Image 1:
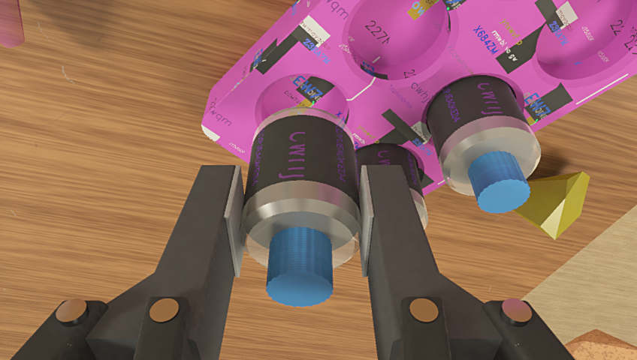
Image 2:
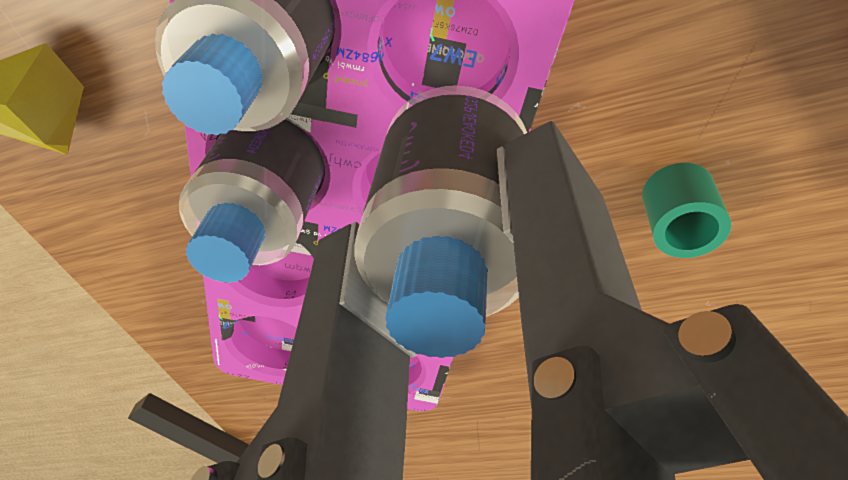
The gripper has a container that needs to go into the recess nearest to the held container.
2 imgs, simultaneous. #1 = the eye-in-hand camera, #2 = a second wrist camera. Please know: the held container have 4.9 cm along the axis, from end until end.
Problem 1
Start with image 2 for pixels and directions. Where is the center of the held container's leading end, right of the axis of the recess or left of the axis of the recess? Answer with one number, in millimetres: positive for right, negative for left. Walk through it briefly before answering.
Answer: Leading end at (457, 147), recess at (442, 57)
Gap along the axis ≈ 25.5 mm
Pushed straight in, it lands at (464, 90)
Its miss has a component of 26.8 px right
Scale that way ≈ 4.21 px/mm
Offset = 26.8 / 4.21 = 6.4 mm
Final answer: 6.4

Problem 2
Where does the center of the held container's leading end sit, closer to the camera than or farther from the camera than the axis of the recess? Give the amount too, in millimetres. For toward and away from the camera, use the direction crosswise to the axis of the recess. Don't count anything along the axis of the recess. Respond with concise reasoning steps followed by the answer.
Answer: Image 2: leading end at (457, 147), recess at (442, 57)
Image 1: leading end at (303, 143), recess at (304, 117)
Let g be the gap along the axis, d the offset away from image 2's camera, and s the offset to the right in image 2
s ≈ 6.4 mm
In image 2 it looks 16.9 mm out along the axis: 0.41 g + 0.91 d - 0.05 s = 16.9
In image 1 it looks 7.8 mm out along the axis: 0.61 g - 0.61 d - 0.51 s = 7.8
Solving: g = 25.5 mm, d = 7.4 mm
Final answer: Farther, 7.4 mm
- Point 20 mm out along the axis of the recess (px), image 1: (303, 155)
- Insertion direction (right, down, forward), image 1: [0.00, -0.72, 0.69]
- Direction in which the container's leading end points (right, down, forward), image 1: [0.00, -0.72, 0.69]
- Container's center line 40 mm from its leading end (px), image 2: (440, 281)
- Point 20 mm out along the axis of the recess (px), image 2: (434, 98)
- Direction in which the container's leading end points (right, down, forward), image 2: [0.11, -0.67, 0.74]
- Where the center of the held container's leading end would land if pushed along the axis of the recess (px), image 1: (304, 94)
